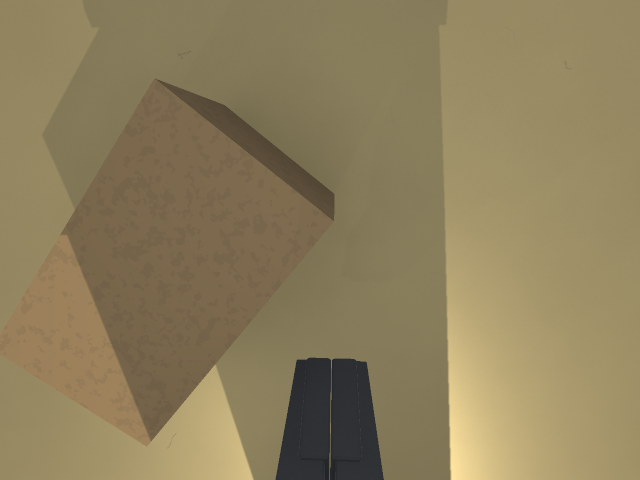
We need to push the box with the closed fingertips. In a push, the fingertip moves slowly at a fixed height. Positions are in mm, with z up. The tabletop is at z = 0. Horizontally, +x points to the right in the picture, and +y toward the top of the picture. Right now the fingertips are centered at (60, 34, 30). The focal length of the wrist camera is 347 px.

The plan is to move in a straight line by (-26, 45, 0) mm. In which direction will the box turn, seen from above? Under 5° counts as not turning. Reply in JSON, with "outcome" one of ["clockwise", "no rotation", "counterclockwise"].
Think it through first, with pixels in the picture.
The push goes from (331, 373) to (244, 236).
In the picture, it goes mostly up.
The center of mass is at (189, 259). Projected to the push's height, it's at (181, 265).
The push's line passes right of the center of mass.
Pushing up, right of the center of mass, turns it counterclockwise.
Answer: {"outcome": "counterclockwise"}

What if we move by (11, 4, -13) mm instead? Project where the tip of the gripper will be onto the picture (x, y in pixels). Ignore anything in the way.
(362, 342)

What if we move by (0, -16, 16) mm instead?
(330, 455)

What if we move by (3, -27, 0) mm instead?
(340, 443)

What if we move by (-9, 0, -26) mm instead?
(309, 331)
